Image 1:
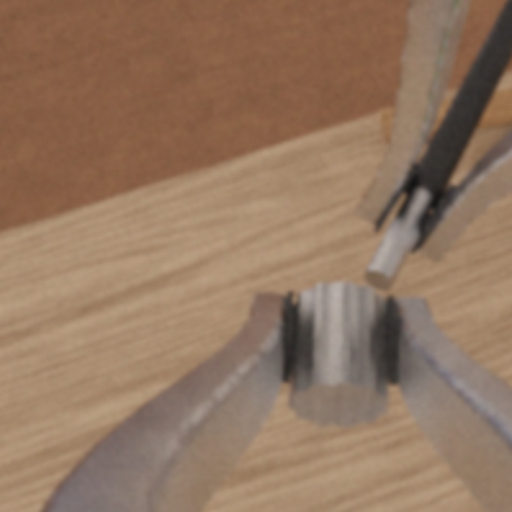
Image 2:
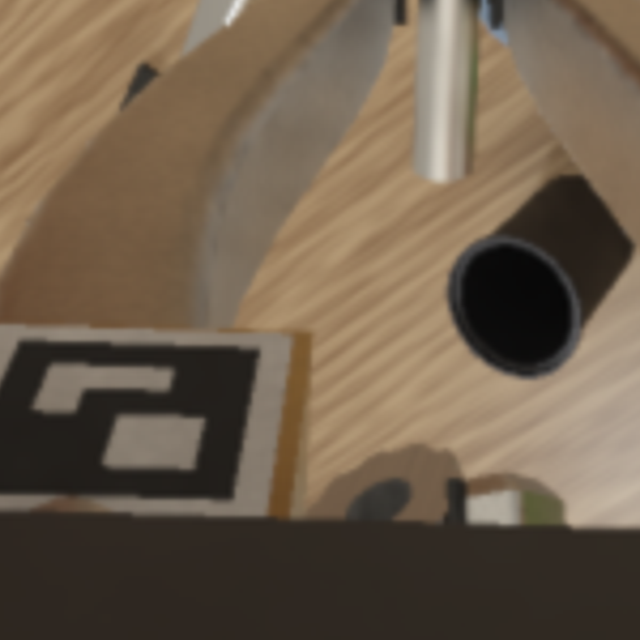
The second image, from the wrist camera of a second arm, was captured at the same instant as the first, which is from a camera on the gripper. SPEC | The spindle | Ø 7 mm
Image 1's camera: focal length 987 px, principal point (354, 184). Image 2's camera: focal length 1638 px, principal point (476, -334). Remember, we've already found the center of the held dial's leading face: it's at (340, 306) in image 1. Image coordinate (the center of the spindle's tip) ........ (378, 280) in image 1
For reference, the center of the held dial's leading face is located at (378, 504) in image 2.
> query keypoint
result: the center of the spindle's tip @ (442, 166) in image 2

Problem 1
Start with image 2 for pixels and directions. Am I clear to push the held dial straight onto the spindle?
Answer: No. Tilt the held dial's rear end 23.3° left and 3.5° farther from the camera, pivoting on its leading end. Shift the held dial 0.0055 m right and 0.0227 m farther from the camera. Then slide it straight on.
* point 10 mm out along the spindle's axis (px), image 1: (360, 314)
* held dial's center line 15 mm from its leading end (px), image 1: (339, 378)
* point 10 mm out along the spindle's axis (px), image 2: (439, 248)
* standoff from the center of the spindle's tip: 0.0250 m
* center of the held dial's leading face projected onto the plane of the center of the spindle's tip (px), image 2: (386, 276)
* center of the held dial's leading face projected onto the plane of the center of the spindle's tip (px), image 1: (390, 215)
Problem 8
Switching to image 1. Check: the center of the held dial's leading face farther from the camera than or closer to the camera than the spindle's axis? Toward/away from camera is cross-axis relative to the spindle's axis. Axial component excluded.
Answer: closer
